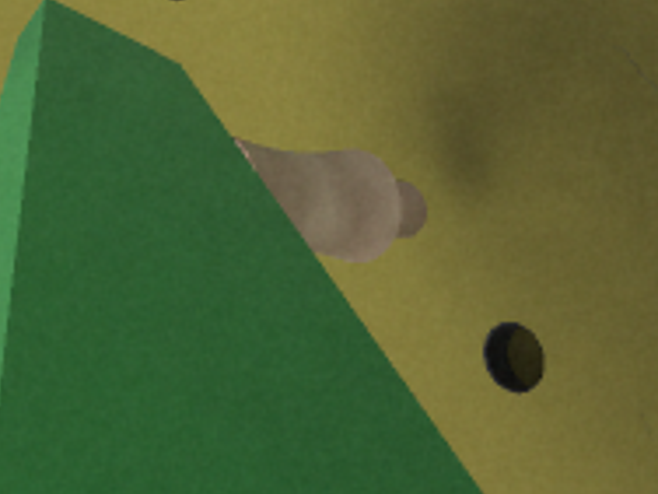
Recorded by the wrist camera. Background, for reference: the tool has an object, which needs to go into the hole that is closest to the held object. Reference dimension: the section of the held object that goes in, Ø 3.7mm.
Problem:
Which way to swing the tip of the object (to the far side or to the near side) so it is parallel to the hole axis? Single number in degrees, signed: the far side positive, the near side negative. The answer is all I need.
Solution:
2
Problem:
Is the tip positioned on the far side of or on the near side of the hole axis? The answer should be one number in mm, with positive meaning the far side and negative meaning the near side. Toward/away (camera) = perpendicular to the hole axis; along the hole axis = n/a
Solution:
3
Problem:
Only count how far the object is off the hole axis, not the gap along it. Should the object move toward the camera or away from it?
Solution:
toward
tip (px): (404, 209)
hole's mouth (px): (513, 357)
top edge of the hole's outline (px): (510, 324)
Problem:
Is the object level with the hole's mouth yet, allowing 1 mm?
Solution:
no
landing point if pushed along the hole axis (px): (461, 213)
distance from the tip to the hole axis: 10 mm
